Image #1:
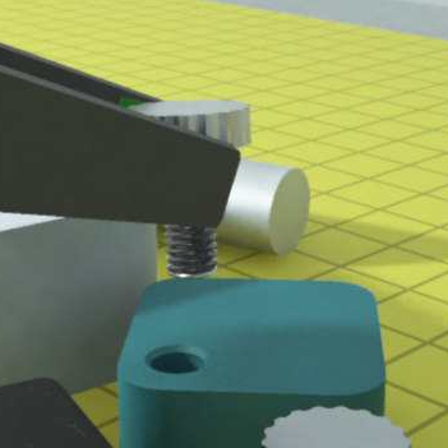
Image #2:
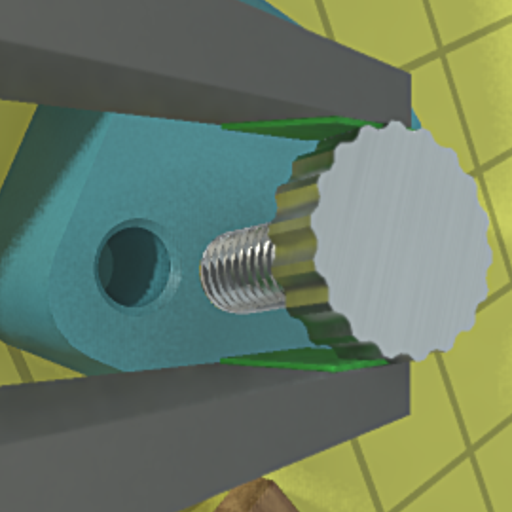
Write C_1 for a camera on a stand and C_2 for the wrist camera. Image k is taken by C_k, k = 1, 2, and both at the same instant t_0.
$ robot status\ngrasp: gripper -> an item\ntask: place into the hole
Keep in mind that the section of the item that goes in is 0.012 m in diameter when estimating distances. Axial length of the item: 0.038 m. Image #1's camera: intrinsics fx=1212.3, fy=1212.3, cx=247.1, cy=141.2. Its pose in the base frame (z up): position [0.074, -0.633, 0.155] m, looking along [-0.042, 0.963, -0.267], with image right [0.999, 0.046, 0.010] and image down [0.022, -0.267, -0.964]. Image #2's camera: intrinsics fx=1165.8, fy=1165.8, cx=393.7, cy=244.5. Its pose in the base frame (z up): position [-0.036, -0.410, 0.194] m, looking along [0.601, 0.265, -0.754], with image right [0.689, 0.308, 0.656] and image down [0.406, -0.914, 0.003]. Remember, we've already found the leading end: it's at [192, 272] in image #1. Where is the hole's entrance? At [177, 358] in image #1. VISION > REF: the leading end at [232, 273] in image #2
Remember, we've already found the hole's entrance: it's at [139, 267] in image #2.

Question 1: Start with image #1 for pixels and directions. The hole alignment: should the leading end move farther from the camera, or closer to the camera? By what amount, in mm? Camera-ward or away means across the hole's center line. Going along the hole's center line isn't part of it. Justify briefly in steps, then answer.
Image #1: leading end at [192, 272], hole at [177, 358]
Image #2: leading end at [232, 273], hole at [139, 267]
Let g be the gap along the axis, d the offset away from image #1's camera, and s the offset to the right in image #1
s ≈ 3.4 mm
In image #1 it looks 19.2 mm out along the axis: 0.9 g + 0.43 d = 19.2
In image #2 it looks 0.4 mm across the axis (down is positive): -0.96 d + 0.27 s = 0.4
Solving: g = 21.1 mm, d = 0.5 mm
Final answer: closer, 0.5 mm
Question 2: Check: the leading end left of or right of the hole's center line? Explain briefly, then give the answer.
Leading end at [192, 272], hole at [177, 358]
Gap along the axis ≈ 21.1 mm
Pushed straight in, it lands at [192, 357]
Its miss has a component of 14.6 px right
Scale that way ≈ 4.33 px/mm
Offset = 14.6 / 4.33 = 3.4 mm
Final answer: right
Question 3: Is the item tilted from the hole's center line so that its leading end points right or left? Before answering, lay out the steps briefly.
Leading end at [192, 272]
30 mm back along its center line: [186, 141]
If it were straight, that would be at [191, 145]
The difference has a component of 4.9 px left
At about 4.51 px/mm, that's 4.9 / 4.51 = 1.1 mm
Its back end leans asin(1.1 / 30) = 2° that way, so its leading end points right
Final answer: right
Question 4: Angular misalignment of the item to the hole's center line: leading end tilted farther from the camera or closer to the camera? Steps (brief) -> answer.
If it were straight, the item would be seen about 68° from end-on
It's seen about 75° from end-on
Its back end leans 75 - 68 = 7° farther from the camera, so its leading end points closer to the camera
Final answer: closer
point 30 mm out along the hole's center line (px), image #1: [177, 236]
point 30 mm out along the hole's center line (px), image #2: [248, 271]
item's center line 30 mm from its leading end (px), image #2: [366, 247]
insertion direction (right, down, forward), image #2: [-0.66, 0.00, 0.75]
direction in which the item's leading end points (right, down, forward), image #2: [-0.65, 0.12, 0.75]
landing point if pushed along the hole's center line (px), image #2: [158, 270]
